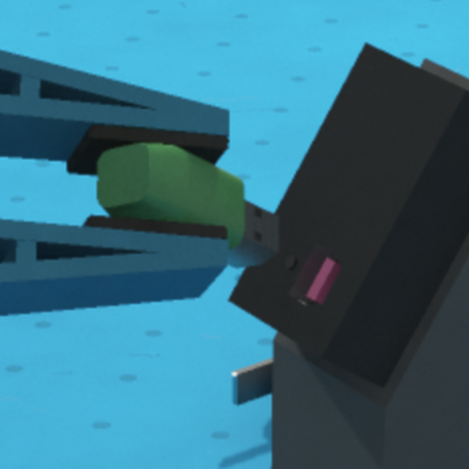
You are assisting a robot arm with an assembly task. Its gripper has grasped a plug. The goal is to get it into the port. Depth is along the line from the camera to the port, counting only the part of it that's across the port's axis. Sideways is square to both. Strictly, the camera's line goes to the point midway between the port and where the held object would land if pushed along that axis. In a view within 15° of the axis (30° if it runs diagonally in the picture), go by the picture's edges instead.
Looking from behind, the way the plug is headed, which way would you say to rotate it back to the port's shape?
Clockwise.
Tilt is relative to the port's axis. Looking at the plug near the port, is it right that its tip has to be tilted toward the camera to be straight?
Yes
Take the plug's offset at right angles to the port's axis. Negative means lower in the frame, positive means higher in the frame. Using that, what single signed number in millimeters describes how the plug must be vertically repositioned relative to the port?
-1 mm
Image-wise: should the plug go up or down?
Down
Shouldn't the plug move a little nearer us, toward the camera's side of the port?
Yes
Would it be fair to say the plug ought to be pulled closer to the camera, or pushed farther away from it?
pulled
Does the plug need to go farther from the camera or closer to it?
Closer to the camera, by 2 mm.
